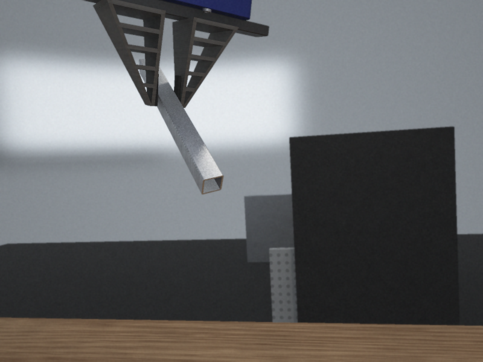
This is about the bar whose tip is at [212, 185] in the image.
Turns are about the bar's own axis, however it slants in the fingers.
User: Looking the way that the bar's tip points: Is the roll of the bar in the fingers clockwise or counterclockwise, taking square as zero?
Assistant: Clockwise
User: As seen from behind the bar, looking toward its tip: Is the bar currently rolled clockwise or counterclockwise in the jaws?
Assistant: Clockwise
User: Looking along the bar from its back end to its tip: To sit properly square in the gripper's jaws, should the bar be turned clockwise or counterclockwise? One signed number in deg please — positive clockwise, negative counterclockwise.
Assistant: -13
